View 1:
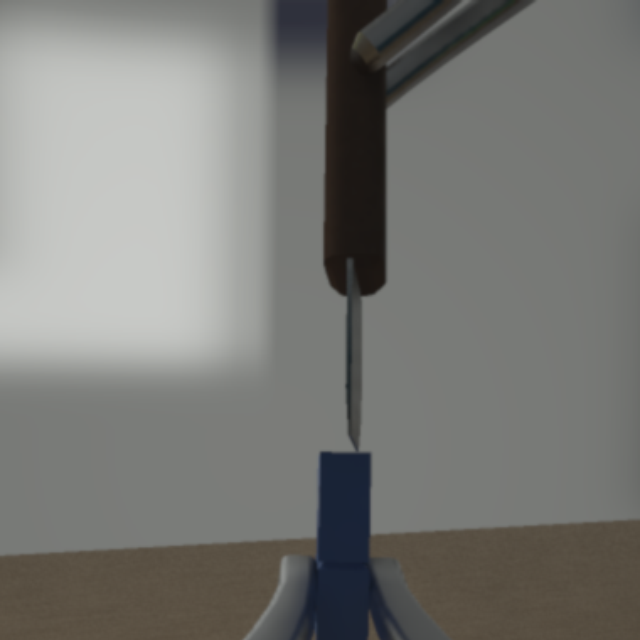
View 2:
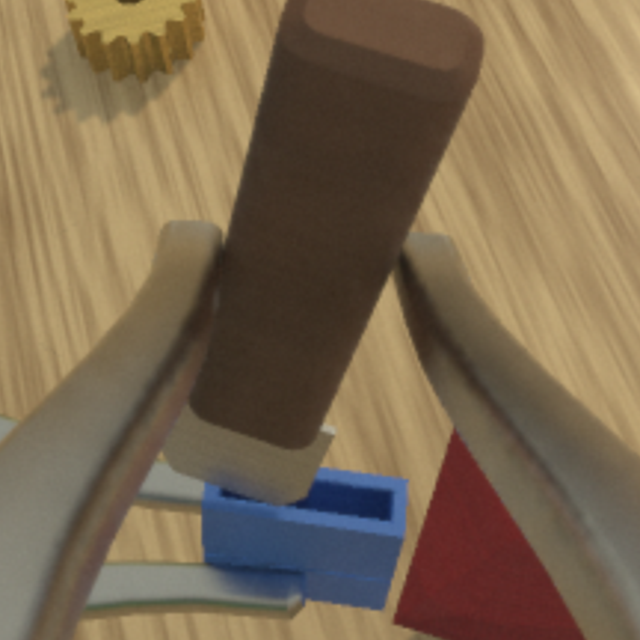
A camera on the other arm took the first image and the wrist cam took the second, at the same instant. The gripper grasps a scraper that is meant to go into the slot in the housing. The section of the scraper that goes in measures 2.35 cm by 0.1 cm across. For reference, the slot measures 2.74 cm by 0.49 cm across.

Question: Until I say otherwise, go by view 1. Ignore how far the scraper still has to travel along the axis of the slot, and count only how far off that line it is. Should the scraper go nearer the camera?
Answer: No
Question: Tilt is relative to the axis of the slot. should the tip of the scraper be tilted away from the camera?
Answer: yes
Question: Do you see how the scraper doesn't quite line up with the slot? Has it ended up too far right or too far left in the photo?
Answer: It's ended up too far right.
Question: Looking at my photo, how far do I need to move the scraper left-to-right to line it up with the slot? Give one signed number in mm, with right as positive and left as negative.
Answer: -2.2 mm
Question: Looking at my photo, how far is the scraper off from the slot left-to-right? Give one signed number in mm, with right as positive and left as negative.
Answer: +2.2 mm
